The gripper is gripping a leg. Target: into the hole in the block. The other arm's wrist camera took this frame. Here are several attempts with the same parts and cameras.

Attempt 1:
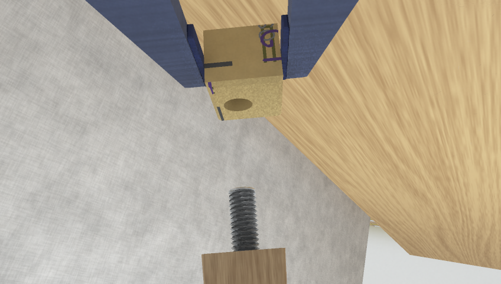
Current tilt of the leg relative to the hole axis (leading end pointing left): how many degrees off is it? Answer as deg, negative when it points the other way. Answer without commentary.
0

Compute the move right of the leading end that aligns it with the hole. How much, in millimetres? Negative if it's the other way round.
0

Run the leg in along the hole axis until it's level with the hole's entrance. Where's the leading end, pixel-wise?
(236,102)

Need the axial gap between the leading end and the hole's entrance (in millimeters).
28

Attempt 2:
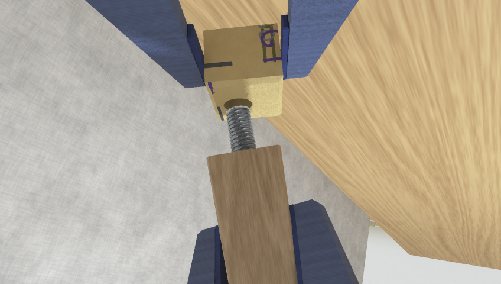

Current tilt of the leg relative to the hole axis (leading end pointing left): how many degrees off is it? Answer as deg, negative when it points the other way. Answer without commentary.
+5

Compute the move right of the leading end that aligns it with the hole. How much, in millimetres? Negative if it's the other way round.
0

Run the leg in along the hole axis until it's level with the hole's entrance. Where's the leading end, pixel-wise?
(237,105)

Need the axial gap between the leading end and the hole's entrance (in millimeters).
2

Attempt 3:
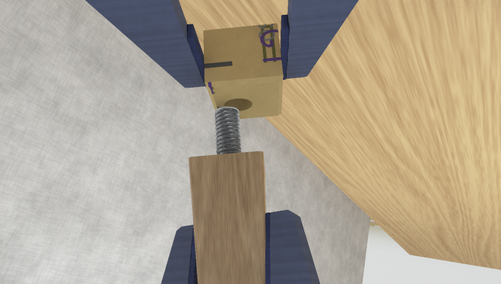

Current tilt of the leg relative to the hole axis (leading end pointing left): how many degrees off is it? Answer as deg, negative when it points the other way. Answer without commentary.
0

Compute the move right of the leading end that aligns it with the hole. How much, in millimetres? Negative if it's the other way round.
+4

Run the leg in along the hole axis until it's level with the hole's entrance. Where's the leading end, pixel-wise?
(226,105)

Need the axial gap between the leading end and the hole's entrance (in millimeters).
2

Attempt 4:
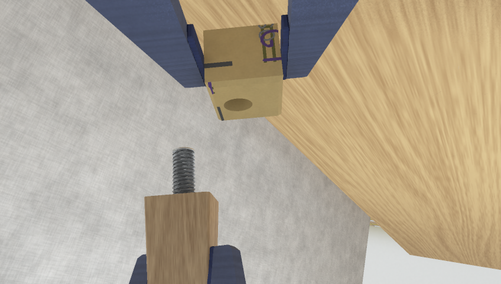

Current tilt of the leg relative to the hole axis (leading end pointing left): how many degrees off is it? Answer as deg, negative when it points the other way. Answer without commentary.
0

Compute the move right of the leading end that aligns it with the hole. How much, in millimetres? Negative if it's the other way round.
+19

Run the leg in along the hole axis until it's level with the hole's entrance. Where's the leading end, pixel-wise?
(183,128)

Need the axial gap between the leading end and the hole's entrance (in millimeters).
9

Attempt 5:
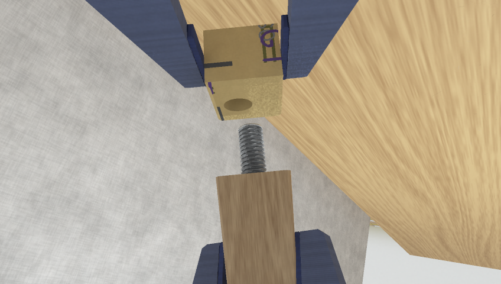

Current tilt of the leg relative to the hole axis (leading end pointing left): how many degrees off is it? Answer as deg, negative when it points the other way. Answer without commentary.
+1

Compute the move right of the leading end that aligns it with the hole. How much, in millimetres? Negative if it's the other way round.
-3

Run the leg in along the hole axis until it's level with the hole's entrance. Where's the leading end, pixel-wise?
(248,106)

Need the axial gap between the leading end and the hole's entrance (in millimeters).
8

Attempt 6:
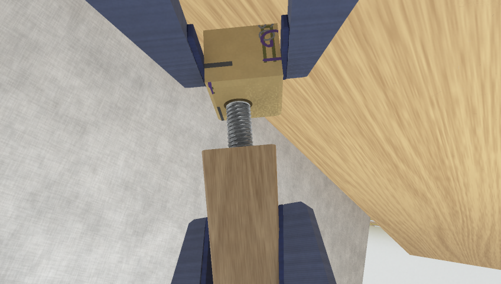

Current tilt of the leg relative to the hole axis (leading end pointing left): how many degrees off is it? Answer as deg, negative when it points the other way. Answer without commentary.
0

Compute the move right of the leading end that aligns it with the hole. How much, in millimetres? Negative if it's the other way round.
0

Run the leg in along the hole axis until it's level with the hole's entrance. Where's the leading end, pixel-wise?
(238,105)

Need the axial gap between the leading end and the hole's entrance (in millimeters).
0

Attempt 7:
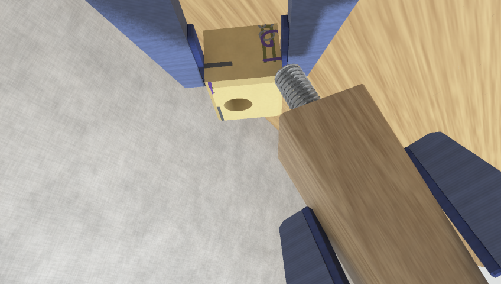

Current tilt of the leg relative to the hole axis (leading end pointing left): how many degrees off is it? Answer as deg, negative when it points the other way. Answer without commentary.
+19

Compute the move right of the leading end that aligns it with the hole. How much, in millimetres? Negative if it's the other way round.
-15

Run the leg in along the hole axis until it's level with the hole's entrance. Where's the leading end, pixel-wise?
(286,68)

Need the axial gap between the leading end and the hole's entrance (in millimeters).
2

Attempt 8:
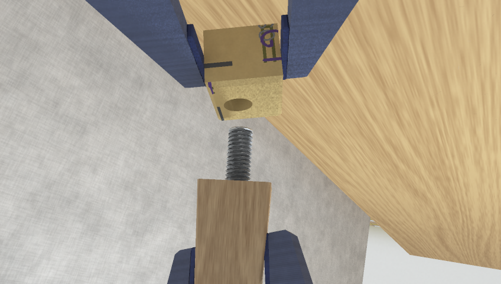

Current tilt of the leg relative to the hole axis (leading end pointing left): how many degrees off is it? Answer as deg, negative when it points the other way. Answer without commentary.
-7

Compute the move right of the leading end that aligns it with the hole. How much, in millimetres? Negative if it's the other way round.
0

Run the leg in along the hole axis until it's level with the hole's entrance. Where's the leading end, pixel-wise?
(239,107)

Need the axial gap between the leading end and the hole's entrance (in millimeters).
8
